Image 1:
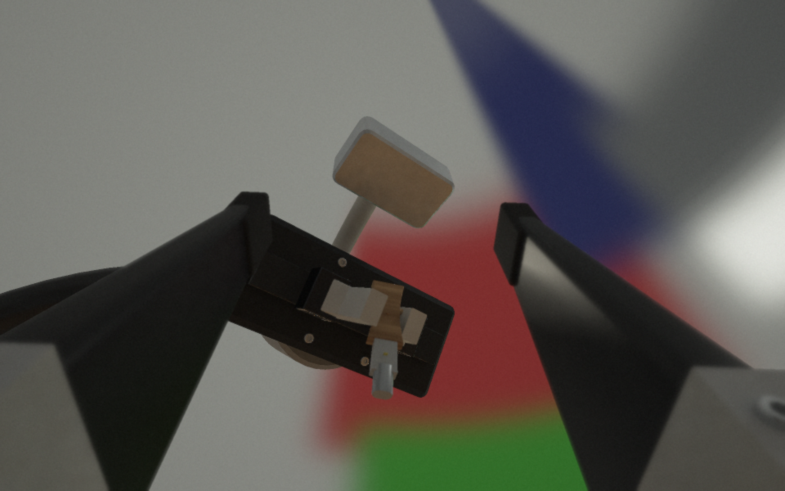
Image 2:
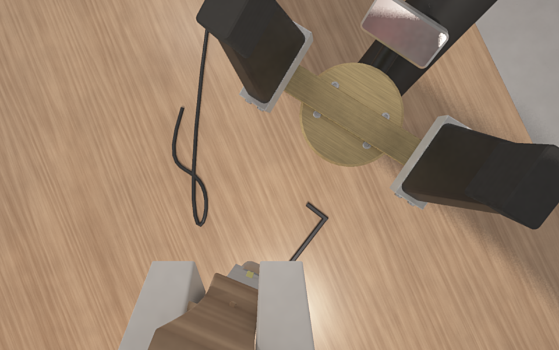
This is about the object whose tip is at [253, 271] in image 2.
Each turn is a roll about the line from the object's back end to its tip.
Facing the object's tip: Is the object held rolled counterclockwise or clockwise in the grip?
Counterclockwise

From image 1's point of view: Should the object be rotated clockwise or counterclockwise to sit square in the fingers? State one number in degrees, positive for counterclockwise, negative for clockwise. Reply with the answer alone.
-21
